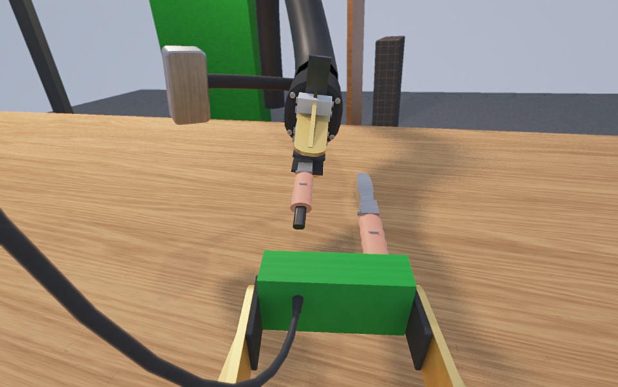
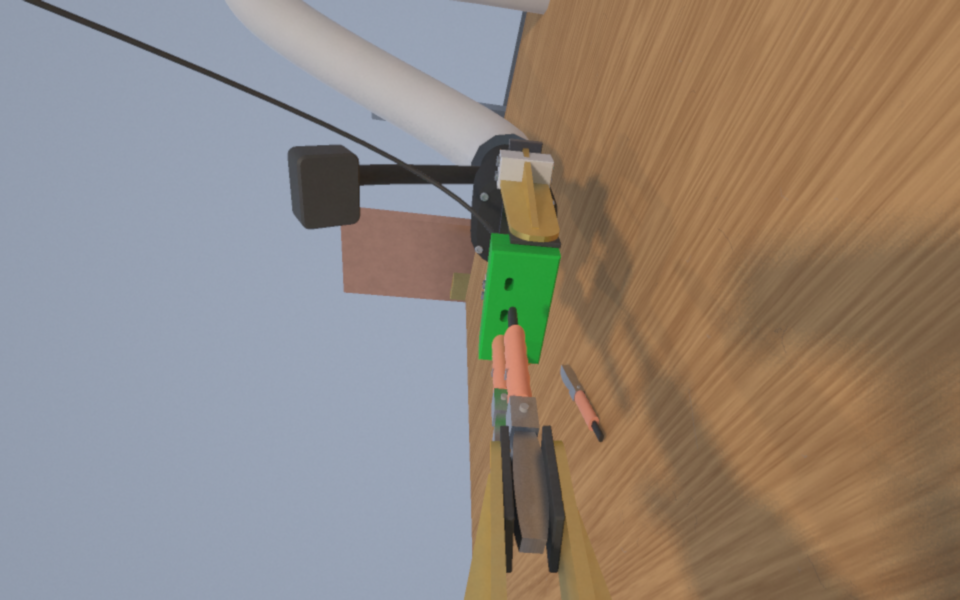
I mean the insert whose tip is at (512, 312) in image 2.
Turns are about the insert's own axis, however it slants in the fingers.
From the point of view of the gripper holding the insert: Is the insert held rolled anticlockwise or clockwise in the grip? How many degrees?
Clockwise, 6°
